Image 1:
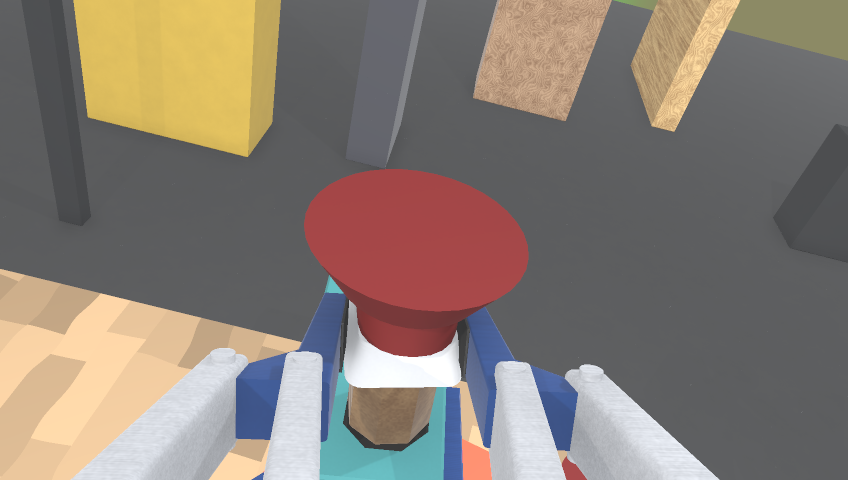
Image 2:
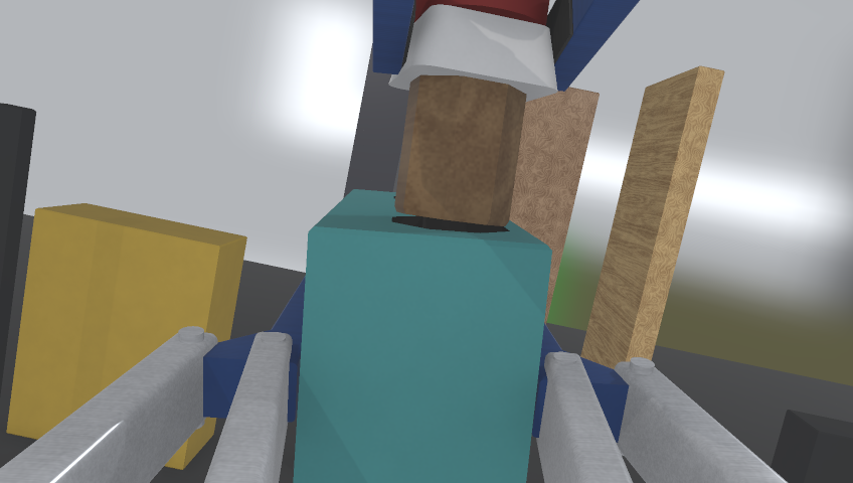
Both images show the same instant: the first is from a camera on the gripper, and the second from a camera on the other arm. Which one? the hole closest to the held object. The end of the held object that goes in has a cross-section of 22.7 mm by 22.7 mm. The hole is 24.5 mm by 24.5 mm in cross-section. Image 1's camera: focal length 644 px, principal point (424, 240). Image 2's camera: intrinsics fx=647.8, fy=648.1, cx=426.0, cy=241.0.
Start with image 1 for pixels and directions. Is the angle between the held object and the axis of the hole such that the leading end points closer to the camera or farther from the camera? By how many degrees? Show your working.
If it were straight, the held object would be seen about 37° from end-on
It's seen about 41° from end-on
Its tail end leans 41 - 37 = 4° farther from the camera, so its leading end points closer to the camera
Answer: closer, 4°

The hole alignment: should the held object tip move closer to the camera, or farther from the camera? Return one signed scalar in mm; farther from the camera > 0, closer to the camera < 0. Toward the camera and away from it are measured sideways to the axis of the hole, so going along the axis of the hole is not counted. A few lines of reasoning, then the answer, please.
Image 1: leading end at (387, 413), hole at (387, 413)
Image 2: leading end at (450, 219), hole at (449, 223)
Let g be the gap along the axis, d the offset away from image 1's camera, and s the offset to the right in image 1
s ≈ 0.0 mm
In image 1 it looks 0.0 mm out along the axis: 0.6 g + 0.8 d = 0.0
In image 2 it looks 1.0 mm out along the axis: 0.99 g + 0.11 d + 0.01 s = 1.0
Solving: g = 1.1 mm, d = -0.8 mm
Answer: +0.8
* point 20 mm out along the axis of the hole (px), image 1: (391, 367)
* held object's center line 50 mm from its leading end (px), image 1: (409, 276)
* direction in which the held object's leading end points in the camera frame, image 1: [-0.14, 0.82, 0.56]
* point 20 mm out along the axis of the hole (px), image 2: (457, 128)
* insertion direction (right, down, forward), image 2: [-0.08, 0.99, 0.14]
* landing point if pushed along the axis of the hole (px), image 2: (449, 224)
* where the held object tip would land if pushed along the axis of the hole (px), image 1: (387, 415)
